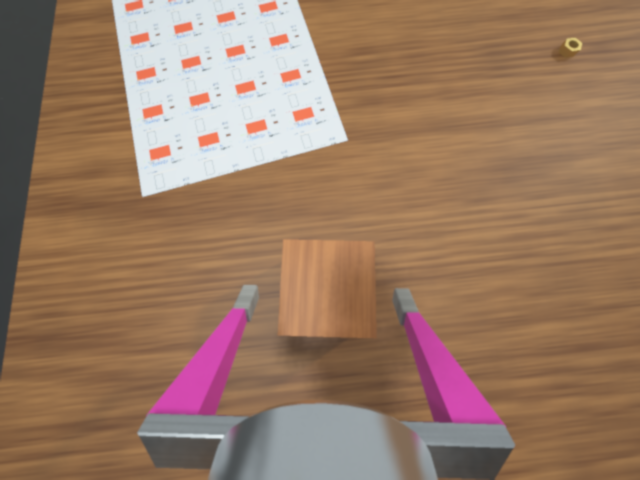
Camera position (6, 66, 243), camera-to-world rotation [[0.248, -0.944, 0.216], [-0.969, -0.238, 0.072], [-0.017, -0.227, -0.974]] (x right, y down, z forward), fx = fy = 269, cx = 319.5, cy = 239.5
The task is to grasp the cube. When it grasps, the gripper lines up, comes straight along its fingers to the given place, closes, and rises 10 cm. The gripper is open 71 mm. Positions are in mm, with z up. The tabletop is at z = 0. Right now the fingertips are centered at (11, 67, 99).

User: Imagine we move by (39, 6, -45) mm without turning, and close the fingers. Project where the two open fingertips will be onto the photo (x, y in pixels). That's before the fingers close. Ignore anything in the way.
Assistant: (280, 238) and (379, 240)

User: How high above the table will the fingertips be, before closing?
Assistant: 54 mm

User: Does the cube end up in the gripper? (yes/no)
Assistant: yes
